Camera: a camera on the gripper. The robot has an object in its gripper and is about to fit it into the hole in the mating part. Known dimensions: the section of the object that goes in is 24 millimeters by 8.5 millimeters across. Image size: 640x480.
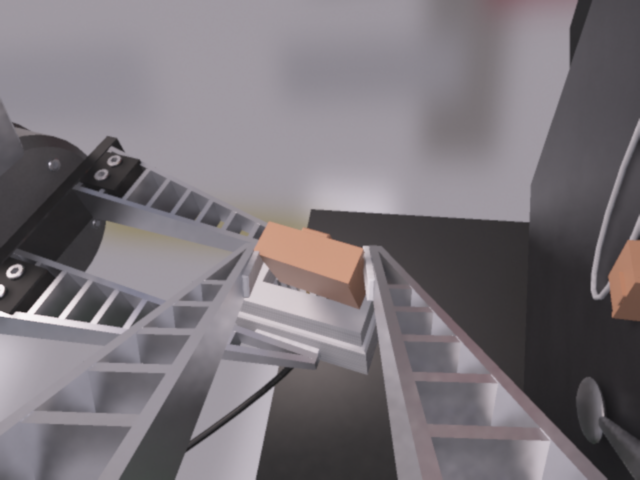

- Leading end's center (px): (324, 281)
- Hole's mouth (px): (307, 278)
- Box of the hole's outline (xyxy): [262, 257, 353, 303]
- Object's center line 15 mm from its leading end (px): (310, 257)
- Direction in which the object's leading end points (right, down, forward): [0.24, 0.47, 0.85]
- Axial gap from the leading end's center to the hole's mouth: 3.9 mm
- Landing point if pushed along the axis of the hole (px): (326, 289)
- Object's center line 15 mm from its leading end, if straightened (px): (318, 248)
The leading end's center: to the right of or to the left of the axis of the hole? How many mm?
Right, 4.5 mm
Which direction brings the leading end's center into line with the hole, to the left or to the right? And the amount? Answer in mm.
Left, 4.5 mm
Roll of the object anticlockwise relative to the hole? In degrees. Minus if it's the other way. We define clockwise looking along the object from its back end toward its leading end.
-6
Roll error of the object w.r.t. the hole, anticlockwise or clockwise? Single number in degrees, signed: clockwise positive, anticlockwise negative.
+6
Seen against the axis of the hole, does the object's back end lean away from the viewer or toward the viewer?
Toward
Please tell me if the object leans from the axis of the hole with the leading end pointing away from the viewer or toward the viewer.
Away
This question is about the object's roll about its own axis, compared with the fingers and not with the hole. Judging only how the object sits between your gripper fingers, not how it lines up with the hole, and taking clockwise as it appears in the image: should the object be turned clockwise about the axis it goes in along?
No
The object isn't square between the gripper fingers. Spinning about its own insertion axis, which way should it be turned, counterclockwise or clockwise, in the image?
counterclockwise
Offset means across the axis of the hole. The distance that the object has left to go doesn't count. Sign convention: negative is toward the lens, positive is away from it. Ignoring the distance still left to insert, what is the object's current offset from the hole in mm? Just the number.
-4.7
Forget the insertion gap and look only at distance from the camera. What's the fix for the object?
Move it away from the camera.
